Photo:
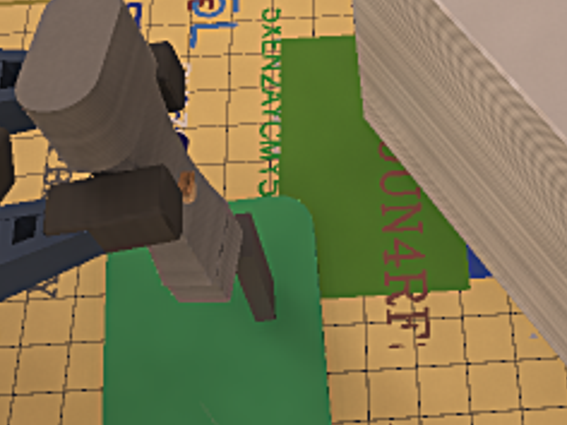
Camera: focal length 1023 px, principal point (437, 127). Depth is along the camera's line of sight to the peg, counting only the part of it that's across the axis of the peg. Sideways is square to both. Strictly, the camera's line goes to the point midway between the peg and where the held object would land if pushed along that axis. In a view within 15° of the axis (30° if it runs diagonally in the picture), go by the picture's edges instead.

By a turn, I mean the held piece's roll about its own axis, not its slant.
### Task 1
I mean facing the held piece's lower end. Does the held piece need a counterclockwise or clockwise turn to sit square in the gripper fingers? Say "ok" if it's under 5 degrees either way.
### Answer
clockwise
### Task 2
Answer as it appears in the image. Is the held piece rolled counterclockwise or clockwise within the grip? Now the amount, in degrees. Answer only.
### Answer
11 degrees clockwise
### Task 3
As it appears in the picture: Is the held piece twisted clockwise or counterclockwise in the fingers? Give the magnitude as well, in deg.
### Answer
11 degrees clockwise
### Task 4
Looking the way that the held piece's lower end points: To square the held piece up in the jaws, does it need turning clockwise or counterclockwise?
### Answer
counterclockwise
